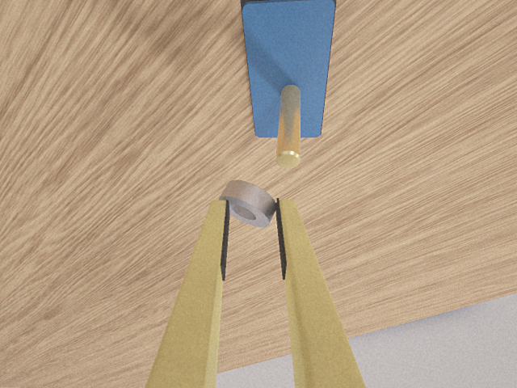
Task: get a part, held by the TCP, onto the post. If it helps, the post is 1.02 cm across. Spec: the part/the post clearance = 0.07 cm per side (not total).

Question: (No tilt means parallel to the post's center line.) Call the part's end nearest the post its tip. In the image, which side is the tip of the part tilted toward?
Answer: Right

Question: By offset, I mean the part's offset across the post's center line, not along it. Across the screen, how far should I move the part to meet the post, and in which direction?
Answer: 13.7 mm to the right

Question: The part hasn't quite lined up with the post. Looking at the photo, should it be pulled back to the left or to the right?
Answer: It should be pulled back to the right.

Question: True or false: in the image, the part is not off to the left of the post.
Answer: False

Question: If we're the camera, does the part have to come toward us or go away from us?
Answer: toward us

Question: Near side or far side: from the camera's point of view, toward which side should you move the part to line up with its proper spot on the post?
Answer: Near side

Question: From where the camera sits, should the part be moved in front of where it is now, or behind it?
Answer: in front

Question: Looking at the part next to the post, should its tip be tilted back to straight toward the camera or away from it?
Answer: Its tip should be tilted back away from the camera.
